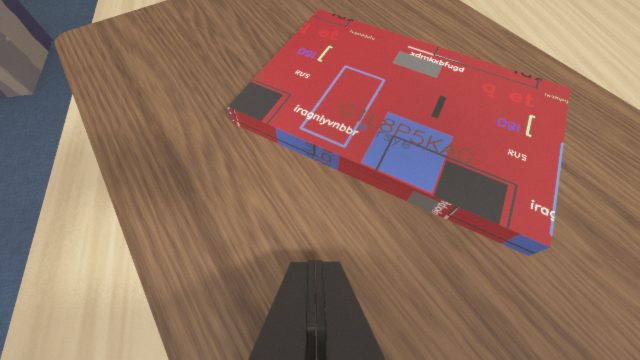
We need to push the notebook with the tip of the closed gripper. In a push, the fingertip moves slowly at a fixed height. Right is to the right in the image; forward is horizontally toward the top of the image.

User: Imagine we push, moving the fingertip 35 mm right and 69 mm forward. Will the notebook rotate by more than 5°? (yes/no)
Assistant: no

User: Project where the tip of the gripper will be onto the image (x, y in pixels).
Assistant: (388, 127)

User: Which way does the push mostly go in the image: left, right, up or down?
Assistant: up

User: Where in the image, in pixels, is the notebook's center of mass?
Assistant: (401, 106)

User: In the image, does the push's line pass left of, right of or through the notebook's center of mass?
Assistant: Through it

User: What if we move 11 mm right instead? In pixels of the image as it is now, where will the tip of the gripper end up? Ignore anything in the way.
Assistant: (346, 275)
